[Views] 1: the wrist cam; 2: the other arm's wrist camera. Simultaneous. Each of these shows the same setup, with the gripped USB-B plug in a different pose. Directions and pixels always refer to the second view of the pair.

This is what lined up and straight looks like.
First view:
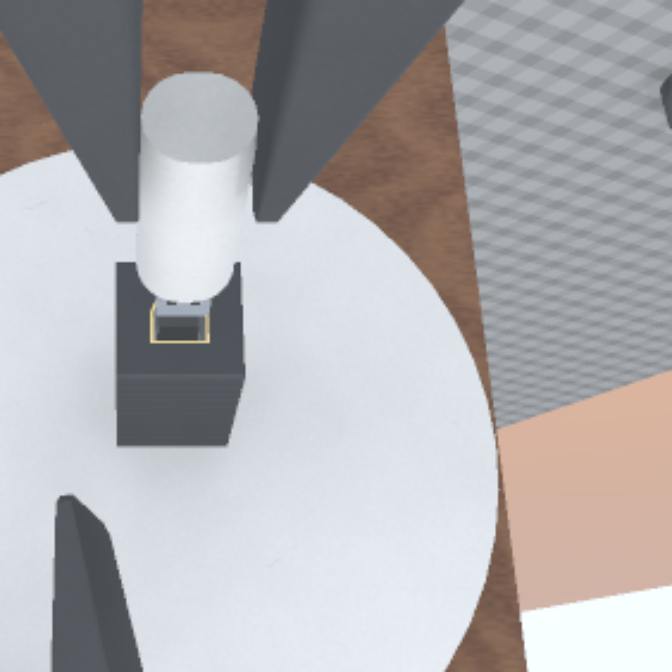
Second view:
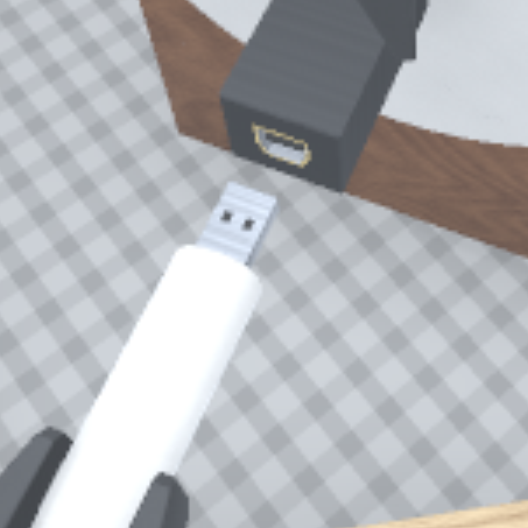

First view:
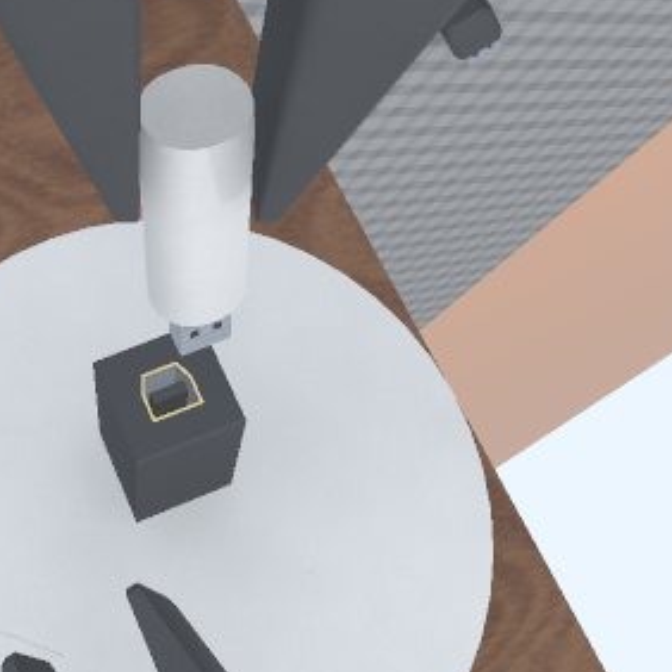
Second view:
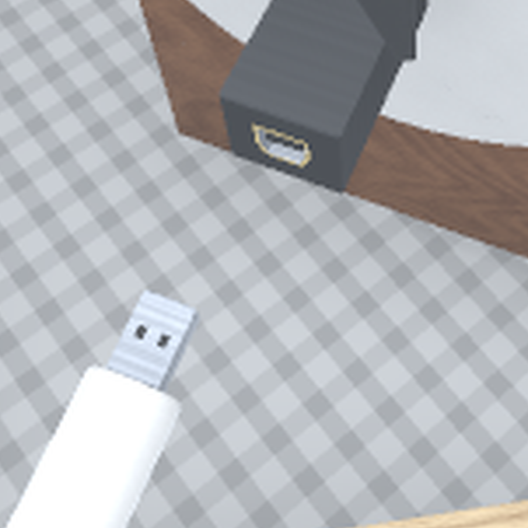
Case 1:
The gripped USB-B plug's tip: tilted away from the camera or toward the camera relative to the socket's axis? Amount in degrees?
6° toward
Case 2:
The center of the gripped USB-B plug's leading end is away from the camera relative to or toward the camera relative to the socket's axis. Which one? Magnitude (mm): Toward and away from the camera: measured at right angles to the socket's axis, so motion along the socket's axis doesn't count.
1 mm toward
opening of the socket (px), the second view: [282, 147]
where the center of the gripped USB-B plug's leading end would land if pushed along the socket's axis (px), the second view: [264, 135]
